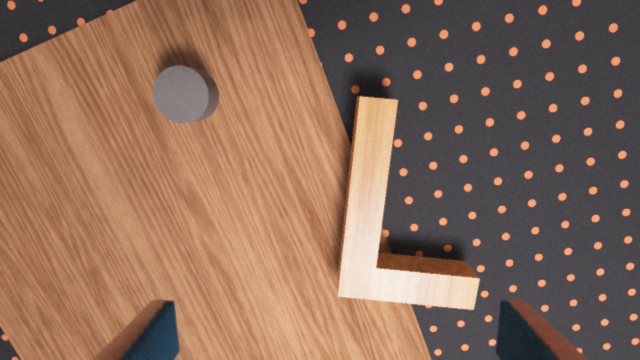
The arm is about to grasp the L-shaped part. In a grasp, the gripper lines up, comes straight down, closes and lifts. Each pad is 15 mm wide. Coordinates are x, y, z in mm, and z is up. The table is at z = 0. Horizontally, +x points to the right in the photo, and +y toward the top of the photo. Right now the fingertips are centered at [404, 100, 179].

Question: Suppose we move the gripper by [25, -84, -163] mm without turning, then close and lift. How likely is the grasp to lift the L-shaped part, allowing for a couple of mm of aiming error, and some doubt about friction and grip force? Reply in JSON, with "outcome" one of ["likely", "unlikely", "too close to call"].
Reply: {"outcome": "unlikely"}
